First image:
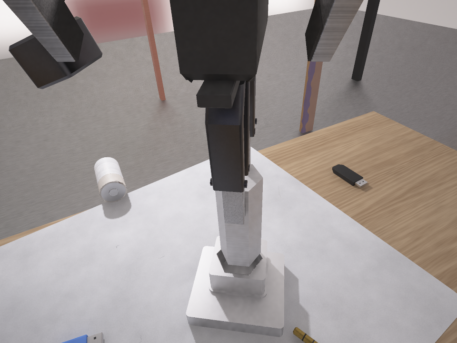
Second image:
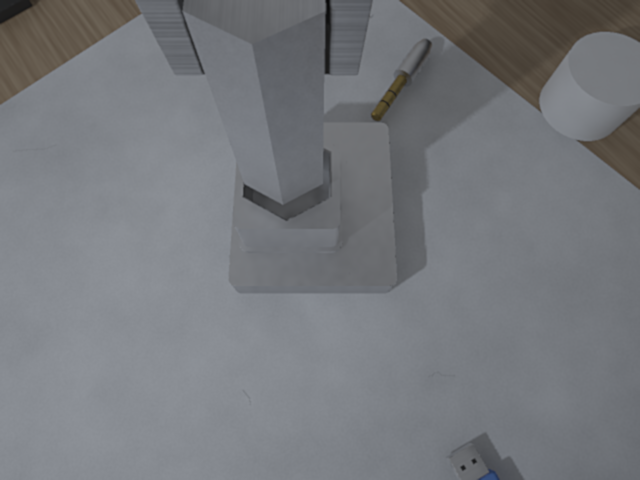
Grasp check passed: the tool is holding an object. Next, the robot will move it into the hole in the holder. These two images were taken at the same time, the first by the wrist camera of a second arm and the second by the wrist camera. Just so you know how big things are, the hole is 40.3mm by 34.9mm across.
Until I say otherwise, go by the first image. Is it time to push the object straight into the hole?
Yes. It's lined up and straight, so guide it straight in.
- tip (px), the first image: (240, 250)
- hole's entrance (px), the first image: (239, 256)
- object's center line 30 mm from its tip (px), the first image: (239, 228)
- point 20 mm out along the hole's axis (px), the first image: (238, 242)
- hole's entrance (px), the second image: (287, 174)
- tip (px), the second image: (284, 163)
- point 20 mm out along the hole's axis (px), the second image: (284, 149)
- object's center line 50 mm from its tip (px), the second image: (271, 82)
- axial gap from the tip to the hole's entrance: 6.8 mm
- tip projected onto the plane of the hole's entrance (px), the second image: (285, 171)
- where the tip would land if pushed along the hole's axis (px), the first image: (240, 255)
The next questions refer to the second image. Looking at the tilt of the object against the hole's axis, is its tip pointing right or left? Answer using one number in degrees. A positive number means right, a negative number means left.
0
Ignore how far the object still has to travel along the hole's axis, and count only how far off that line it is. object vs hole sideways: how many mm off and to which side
0.9 mm, left
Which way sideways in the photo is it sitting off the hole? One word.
left
